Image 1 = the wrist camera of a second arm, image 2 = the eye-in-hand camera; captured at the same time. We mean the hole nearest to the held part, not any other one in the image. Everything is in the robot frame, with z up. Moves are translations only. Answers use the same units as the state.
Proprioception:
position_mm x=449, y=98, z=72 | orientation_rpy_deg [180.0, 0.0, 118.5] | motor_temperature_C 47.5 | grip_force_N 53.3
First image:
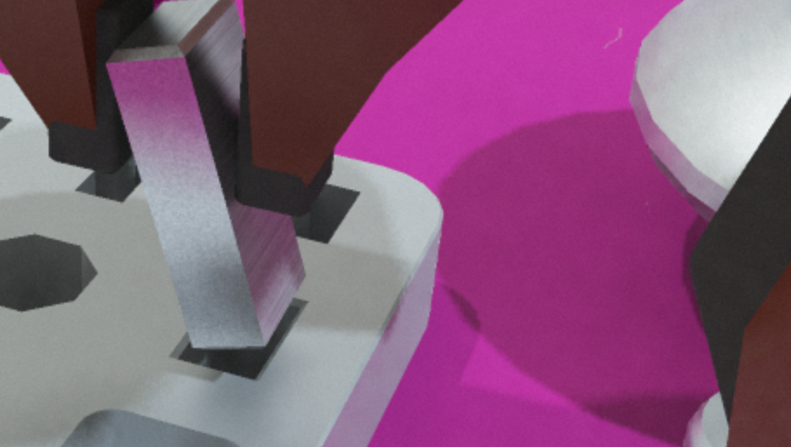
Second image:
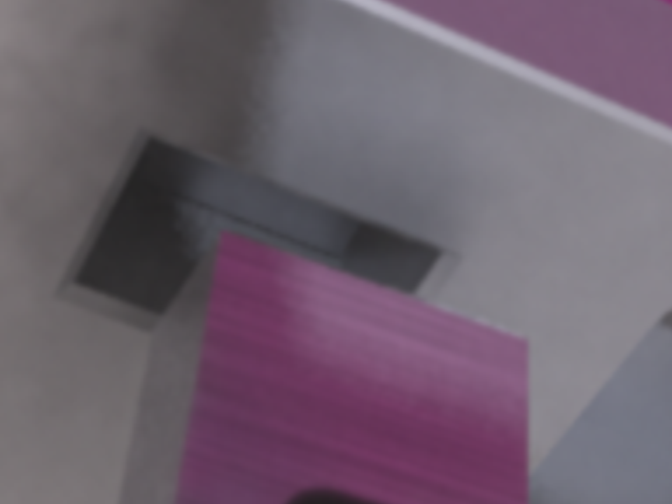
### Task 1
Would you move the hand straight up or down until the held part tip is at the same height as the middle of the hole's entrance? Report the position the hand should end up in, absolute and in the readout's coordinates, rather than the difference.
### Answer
x=449, y=98, z=68
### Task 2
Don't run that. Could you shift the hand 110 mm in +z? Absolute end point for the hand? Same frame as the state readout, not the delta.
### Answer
x=449, y=98, z=182
